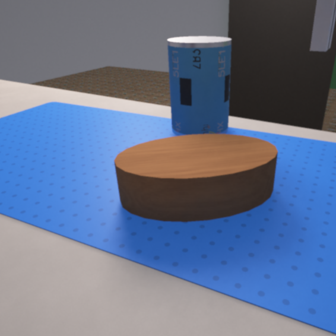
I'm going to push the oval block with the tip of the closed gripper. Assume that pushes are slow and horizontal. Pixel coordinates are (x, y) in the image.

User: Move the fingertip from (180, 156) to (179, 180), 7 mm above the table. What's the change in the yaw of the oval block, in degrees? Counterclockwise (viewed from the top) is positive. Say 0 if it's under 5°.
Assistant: 26
